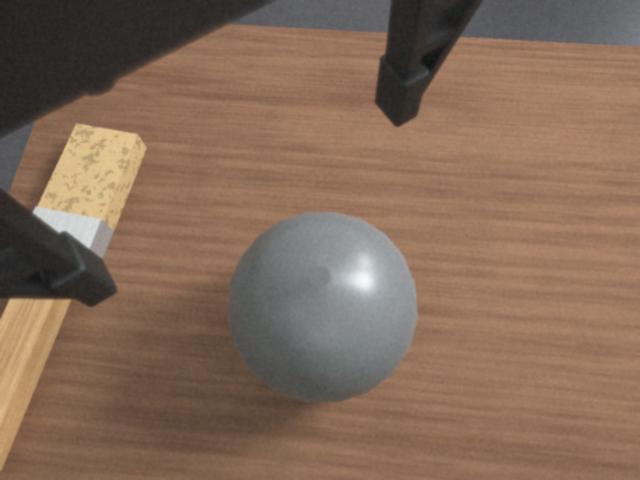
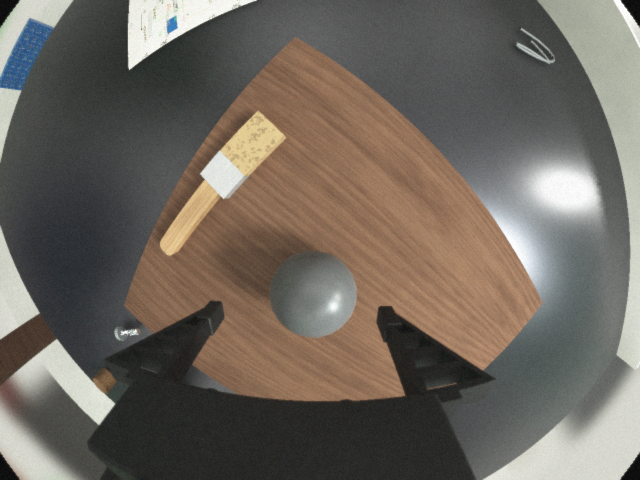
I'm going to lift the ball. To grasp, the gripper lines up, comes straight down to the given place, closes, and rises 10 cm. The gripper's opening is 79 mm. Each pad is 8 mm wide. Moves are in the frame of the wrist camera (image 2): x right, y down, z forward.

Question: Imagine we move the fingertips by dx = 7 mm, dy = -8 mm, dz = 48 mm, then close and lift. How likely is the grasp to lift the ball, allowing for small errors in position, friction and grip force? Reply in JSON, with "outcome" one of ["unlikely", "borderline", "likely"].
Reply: {"outcome": "borderline"}

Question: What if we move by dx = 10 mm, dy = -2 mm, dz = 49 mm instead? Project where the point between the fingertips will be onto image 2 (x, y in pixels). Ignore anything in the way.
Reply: (318, 291)

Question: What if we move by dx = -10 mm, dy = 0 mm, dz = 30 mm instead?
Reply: (287, 298)

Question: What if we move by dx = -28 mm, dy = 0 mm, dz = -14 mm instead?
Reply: (235, 321)

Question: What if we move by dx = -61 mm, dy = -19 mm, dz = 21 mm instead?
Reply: (203, 269)
